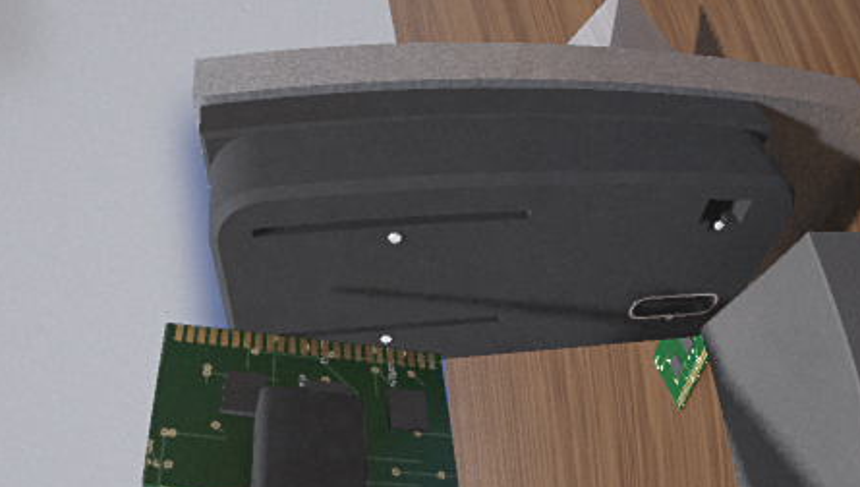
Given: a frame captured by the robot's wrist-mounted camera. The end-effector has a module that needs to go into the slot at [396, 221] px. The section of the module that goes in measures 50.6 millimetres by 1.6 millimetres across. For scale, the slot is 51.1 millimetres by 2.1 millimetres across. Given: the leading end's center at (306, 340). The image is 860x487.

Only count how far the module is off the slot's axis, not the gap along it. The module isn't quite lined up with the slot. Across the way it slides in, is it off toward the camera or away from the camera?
away
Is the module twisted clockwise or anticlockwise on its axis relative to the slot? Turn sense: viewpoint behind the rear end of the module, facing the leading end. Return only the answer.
Clockwise
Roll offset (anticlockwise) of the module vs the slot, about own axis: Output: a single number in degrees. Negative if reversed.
-13
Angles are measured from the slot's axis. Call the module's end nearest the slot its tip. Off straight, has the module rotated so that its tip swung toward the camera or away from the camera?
Away from the camera
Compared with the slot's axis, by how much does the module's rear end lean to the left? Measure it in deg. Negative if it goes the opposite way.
+4
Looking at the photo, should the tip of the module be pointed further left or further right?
It should be pointed further left.
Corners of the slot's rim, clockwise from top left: (252, 229), (531, 210), (529, 218), (253, 237)
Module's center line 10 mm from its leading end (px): (306, 385)
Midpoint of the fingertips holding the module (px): (301, 424)
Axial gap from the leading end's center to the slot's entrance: 14 mm
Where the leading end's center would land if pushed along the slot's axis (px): (300, 283)
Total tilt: 5°
